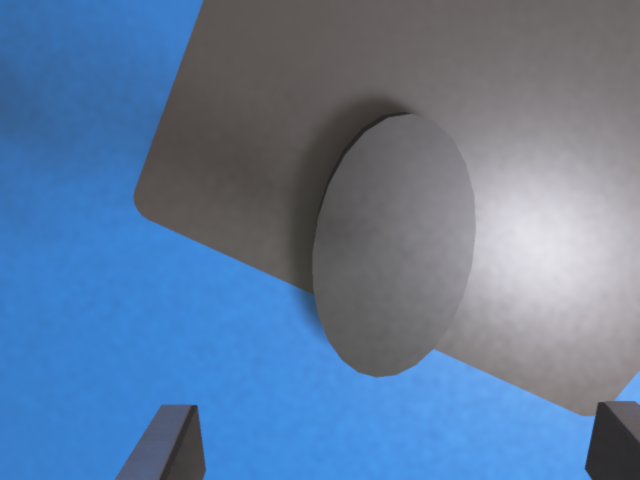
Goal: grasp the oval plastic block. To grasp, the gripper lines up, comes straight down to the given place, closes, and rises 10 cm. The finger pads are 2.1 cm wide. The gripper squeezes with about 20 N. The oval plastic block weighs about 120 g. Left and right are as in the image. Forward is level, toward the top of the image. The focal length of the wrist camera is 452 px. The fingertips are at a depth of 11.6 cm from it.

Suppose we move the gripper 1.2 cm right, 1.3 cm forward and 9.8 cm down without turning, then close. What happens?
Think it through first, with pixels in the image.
Open fingertips: (282, 257) and (502, 253)
Their height above the table: 2.1 cm
Way in: clear.
Between the pads: nothing. They close 0.2 cm short of it.
Answer: The fingers miss it, and close on air.
